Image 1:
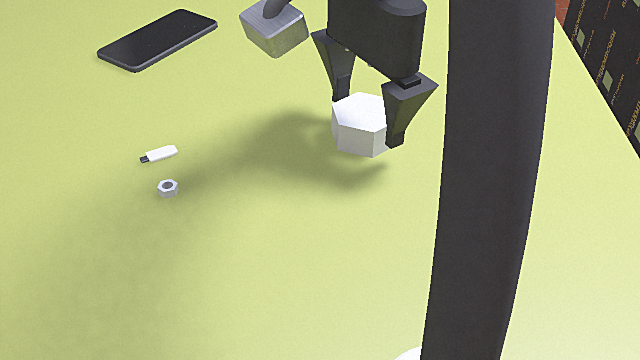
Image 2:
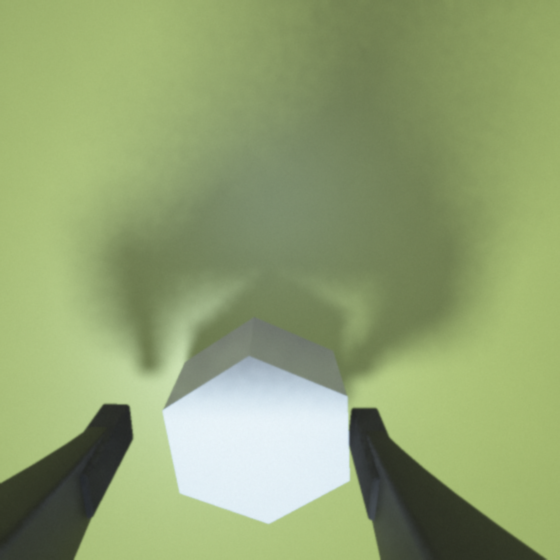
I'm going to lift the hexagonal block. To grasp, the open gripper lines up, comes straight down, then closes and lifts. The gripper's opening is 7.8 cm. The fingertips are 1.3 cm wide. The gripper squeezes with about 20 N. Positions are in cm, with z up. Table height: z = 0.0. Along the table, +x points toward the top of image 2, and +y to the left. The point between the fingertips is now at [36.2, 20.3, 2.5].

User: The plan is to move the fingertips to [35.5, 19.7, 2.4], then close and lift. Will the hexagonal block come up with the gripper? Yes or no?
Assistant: Yes

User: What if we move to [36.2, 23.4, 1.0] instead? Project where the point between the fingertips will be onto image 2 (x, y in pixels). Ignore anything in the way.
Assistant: [168, 399]

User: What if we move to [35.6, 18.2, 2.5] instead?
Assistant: [301, 435]

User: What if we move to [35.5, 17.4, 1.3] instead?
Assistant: [318, 416]

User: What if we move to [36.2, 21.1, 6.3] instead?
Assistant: [197, 522]

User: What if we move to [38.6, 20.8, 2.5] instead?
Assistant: [226, 362]
